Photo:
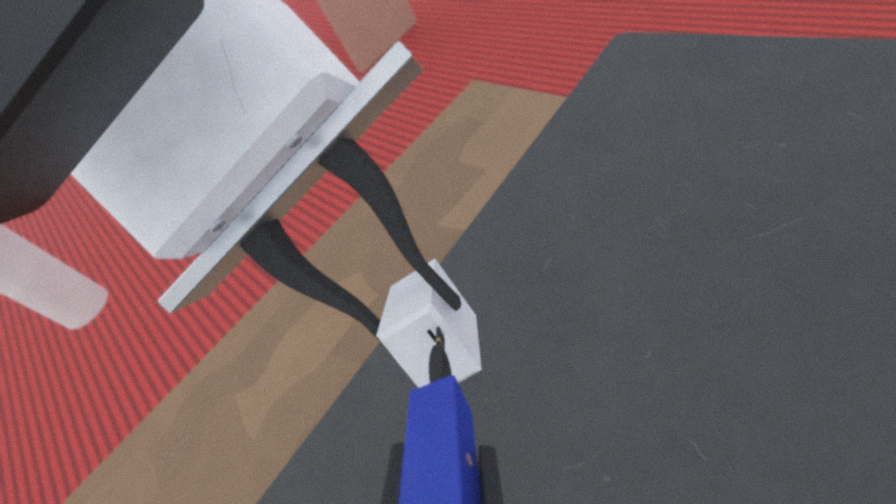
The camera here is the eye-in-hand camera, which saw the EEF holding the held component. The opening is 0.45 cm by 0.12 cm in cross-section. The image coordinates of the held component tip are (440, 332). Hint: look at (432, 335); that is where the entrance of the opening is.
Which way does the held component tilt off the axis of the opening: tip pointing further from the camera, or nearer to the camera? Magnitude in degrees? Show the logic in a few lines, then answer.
Tip at (440, 332)
50 mm back along its center line: (441, 444)
If it were straight, that would be at (435, 454)
The difference has a component of 10.1 px nearer to the camera
At about 4.03 px/mm, that's 10.1 / 4.03 = 2.5 mm
Its tail end leans asin(2.5 / 50) = 3° that way, so its tip points further from the camera
Final answer: 3 deg further
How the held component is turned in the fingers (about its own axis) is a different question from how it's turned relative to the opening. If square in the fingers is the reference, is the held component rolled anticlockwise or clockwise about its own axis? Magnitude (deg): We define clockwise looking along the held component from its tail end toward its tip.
24 deg anticlockwise
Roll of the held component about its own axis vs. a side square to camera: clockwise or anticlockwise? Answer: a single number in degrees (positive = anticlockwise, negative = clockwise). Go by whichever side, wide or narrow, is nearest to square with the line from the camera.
22
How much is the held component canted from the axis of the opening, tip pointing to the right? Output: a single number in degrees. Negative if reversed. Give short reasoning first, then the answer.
Tip at (440, 332)
50 mm back along its center line: (441, 444)
If it were straight, that would be at (435, 454)
The difference has a component of 5.8 px to the right
At about 4.98 px/mm, that's 5.8 / 4.98 = 1.2 mm
Its tail end leans asin(1.2 / 50) = 1° that way, so its tip points to the left
Final answer: -1
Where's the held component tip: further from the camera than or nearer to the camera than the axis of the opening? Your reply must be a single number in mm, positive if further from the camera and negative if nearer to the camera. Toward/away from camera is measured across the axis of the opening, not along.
-1.8
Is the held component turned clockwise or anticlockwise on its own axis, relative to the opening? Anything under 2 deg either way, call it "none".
clockwise
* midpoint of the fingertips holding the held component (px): (443, 453)
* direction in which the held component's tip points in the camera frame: [-0.01, -0.28, 0.96]
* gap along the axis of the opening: 0.8 mm
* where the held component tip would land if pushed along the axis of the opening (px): (440, 330)
